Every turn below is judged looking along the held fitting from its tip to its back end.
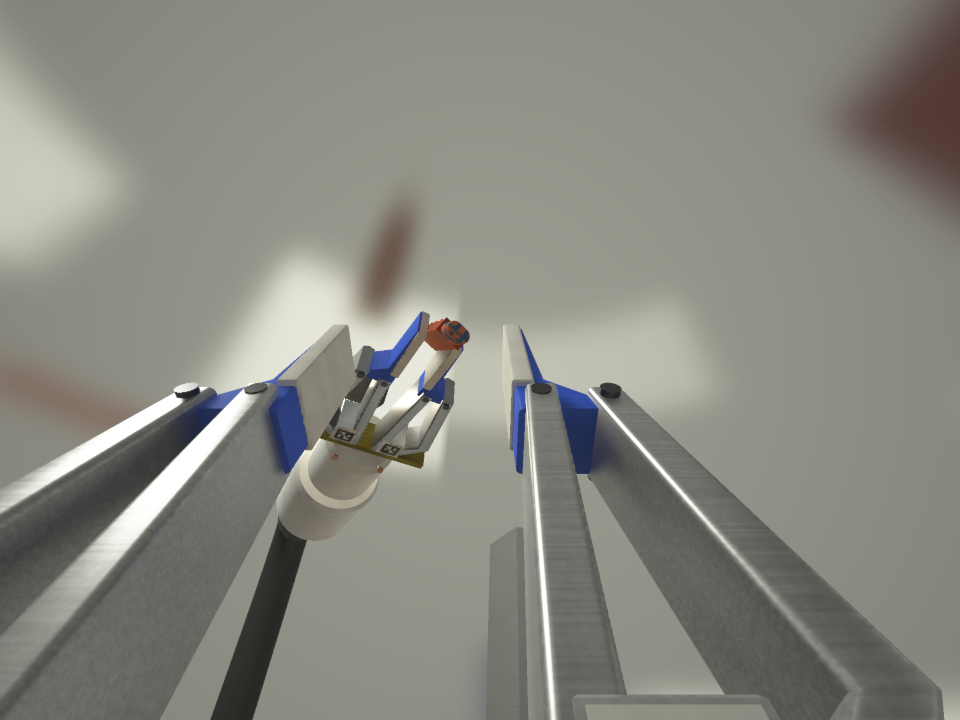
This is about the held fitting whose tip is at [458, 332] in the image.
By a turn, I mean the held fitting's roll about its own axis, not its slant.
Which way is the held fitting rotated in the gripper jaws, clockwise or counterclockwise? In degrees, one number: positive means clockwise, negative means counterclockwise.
20
